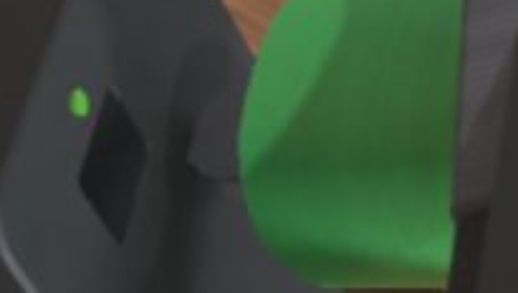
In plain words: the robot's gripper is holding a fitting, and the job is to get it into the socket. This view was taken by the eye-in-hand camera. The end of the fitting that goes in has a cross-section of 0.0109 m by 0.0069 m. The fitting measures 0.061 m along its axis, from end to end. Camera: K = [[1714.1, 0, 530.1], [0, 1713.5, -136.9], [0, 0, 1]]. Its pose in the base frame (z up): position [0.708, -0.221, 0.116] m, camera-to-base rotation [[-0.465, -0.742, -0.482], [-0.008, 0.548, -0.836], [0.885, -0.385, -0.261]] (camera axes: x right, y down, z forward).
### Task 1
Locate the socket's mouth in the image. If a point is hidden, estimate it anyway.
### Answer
(116, 164)
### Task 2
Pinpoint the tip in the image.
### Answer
(206, 141)
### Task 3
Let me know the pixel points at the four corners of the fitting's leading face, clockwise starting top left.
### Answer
(203, 103), (226, 122), (209, 180), (185, 162)
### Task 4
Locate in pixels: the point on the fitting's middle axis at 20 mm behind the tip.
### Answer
(402, 131)
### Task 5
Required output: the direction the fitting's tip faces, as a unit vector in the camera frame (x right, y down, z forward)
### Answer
[-0.88, 0.11, 0.46]
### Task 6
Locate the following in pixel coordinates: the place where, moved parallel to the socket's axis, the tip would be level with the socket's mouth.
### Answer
(194, 145)
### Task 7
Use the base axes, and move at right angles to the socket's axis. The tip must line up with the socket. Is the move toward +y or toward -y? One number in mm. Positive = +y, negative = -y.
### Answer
11.9
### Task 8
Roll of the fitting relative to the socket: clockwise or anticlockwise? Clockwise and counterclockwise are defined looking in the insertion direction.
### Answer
Anticlockwise
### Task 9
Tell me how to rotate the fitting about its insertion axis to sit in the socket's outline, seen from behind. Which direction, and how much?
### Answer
Clockwise, 17 degrees
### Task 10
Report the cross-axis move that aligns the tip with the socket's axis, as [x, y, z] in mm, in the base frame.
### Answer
[9.3, 11.9, 1.4]
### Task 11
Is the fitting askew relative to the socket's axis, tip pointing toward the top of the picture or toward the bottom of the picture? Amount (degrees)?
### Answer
Up, 9 degrees
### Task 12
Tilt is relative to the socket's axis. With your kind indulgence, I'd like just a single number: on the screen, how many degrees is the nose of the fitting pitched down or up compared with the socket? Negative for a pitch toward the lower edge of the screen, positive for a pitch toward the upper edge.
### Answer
+9°
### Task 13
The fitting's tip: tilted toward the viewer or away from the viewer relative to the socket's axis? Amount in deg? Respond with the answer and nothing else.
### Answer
Away, 16 degrees
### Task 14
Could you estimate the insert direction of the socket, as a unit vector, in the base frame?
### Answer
[0.15, 0.00, -0.99]
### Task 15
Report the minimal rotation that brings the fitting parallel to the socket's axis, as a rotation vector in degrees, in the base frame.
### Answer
[18, -2, 3]
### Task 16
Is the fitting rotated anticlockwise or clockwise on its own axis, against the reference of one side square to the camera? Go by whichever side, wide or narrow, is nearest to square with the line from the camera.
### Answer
Clockwise
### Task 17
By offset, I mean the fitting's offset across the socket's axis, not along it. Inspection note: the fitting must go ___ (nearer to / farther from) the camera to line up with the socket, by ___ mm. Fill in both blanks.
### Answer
Nearer to, 15.1 mm
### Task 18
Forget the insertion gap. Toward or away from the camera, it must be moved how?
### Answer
Toward the camera
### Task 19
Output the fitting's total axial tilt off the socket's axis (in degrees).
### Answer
19 degrees
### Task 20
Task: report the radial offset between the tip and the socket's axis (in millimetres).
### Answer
15.1 mm
